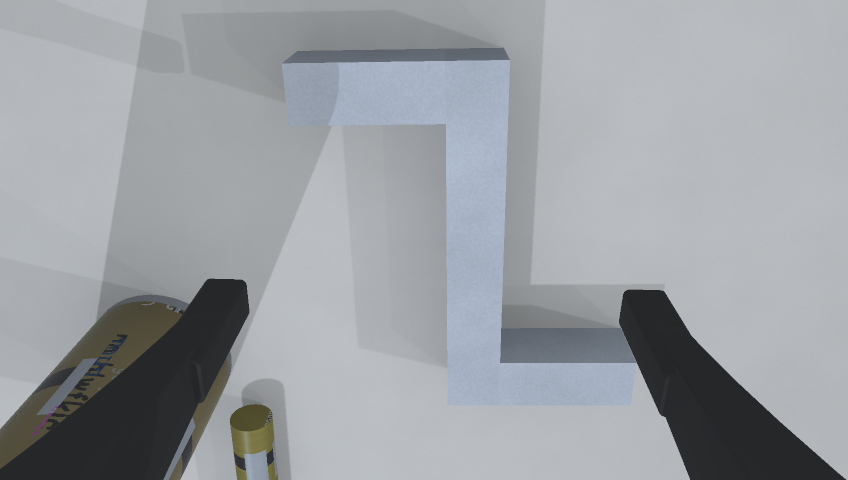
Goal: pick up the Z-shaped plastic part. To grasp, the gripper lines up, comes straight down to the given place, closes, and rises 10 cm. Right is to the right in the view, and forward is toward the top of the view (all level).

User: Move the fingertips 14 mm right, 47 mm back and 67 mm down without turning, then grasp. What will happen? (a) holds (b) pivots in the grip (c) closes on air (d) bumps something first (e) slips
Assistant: a

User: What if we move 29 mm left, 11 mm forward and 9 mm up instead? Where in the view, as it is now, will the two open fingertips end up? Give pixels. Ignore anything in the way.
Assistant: (90, 269) and (492, 279)
